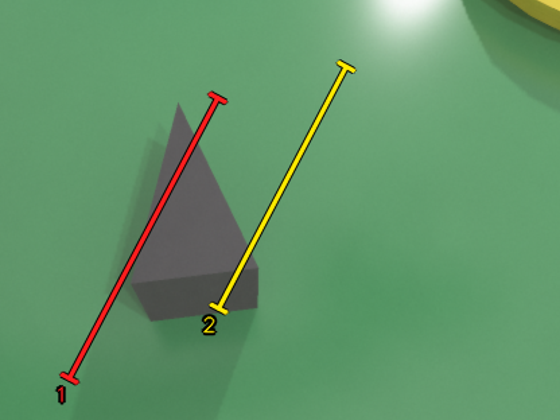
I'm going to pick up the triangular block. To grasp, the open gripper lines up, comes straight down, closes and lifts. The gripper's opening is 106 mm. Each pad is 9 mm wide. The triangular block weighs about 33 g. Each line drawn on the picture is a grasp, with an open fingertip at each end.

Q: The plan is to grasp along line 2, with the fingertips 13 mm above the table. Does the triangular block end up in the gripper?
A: No
